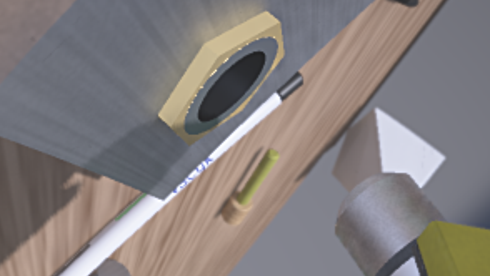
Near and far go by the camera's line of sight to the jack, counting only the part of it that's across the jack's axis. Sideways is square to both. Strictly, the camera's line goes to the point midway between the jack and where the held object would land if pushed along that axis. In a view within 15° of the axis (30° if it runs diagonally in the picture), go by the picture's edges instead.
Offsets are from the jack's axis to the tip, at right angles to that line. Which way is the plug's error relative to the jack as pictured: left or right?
Right

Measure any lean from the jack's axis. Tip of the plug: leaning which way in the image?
Right

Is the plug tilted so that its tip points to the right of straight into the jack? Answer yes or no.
yes

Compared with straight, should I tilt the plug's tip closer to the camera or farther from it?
Closer to the camera.

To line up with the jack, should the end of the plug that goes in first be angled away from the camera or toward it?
toward

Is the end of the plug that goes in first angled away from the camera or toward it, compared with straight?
away
